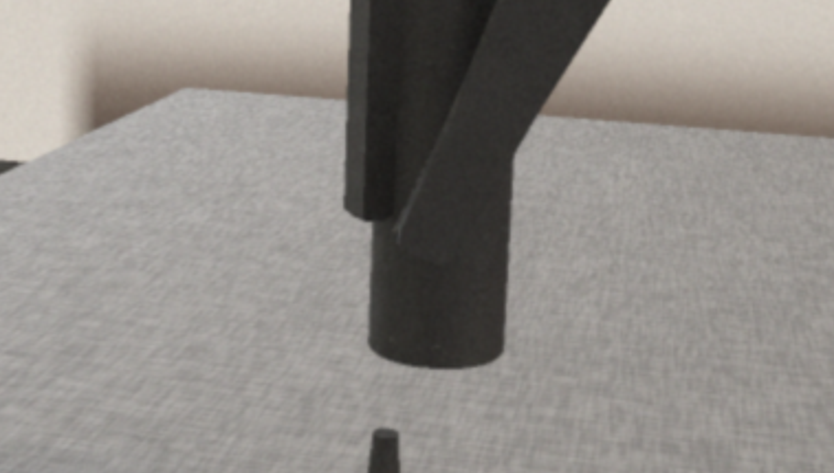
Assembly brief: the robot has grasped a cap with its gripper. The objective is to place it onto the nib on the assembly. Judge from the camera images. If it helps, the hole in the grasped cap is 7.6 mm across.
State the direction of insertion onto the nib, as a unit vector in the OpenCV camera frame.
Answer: [-0.03, 0.97, 0.23]
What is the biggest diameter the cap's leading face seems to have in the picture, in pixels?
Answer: 136 px
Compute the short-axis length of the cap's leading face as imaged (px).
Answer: 41 px
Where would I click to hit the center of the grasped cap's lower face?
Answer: [435, 349]
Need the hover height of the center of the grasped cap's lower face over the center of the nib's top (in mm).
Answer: 7.1 mm
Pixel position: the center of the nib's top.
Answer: [385, 433]
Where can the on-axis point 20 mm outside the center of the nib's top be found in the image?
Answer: [399, 181]
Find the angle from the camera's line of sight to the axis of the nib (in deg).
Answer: 68°
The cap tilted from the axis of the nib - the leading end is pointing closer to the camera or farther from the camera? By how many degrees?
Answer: Closer, 1°
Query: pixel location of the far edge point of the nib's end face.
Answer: [386, 428]
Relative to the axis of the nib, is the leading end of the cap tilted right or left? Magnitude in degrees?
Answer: Right, 1°
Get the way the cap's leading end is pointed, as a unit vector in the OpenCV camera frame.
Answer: [-0.02, 0.98, 0.21]
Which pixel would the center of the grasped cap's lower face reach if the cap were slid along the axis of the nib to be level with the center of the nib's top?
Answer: [430, 436]
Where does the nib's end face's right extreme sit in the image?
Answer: [399, 434]
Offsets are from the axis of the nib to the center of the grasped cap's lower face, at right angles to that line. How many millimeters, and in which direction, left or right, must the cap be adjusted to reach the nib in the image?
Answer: 3.4 mm, left
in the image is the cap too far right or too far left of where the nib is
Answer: too far right
